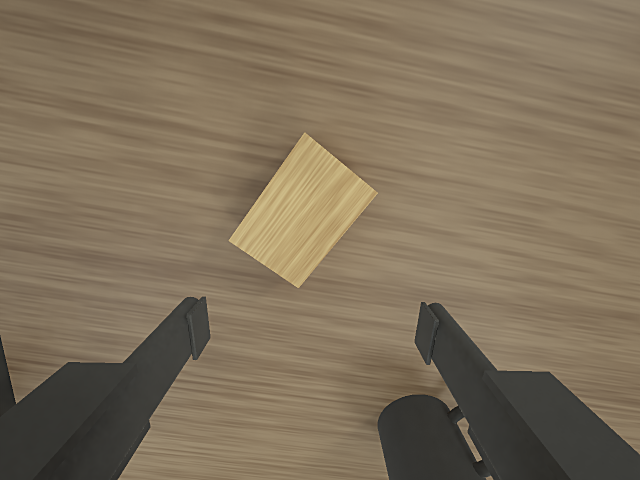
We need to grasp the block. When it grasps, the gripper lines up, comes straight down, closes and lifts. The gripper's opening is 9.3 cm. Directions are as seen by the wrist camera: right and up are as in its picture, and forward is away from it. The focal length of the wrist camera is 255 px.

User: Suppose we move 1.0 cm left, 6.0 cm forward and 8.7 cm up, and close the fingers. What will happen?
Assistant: It slips out as the fingers close.
